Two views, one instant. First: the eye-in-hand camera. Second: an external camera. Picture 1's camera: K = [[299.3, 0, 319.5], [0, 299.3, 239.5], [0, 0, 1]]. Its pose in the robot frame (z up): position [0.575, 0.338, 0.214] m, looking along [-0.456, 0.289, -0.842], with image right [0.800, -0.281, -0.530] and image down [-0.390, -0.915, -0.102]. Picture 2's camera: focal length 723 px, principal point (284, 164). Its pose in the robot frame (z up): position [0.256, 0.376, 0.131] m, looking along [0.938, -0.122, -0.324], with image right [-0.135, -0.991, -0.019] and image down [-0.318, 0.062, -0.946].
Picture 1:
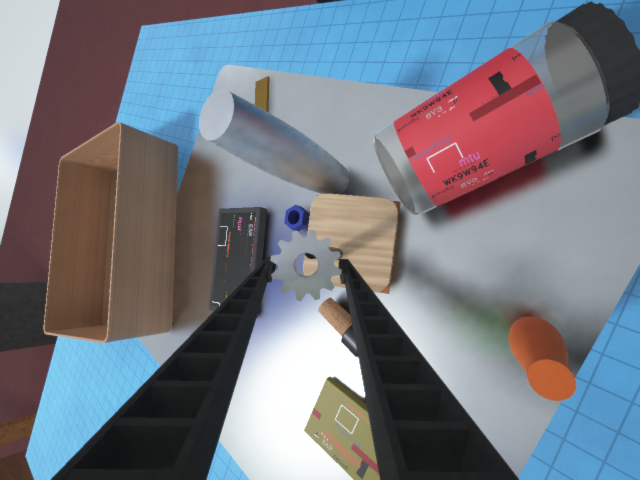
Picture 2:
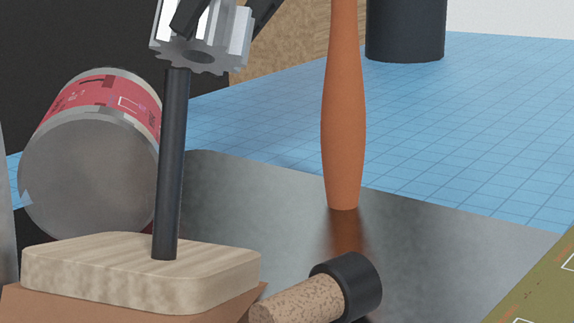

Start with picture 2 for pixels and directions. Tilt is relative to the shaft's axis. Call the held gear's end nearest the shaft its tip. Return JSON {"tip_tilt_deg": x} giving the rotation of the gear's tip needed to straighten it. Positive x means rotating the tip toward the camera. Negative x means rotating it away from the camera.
{"tip_tilt_deg": -15}
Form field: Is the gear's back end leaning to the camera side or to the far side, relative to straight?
The back end leans 15° to the far side.
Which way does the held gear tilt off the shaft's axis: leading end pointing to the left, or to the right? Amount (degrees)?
Left, 6 deg
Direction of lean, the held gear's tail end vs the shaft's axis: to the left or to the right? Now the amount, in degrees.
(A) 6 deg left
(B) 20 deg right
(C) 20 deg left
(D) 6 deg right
D
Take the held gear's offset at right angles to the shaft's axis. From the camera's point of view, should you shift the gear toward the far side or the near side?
The far side
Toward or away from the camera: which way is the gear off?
Toward the camera
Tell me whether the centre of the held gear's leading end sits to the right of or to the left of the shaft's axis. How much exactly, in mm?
Right, 6.3 mm
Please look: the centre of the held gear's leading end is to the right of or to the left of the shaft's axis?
Right
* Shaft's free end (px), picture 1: (311, 250)
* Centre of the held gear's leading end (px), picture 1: (306, 264)
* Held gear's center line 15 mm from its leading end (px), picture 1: (306, 265)
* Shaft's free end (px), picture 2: (177, 70)
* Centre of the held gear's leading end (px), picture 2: (198, 56)
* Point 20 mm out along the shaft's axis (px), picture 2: (182, 10)
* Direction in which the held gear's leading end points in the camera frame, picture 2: [-0.16, 0.96, -0.23]
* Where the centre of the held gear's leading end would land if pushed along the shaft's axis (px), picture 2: (196, 71)
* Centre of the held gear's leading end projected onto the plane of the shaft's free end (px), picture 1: (309, 264)
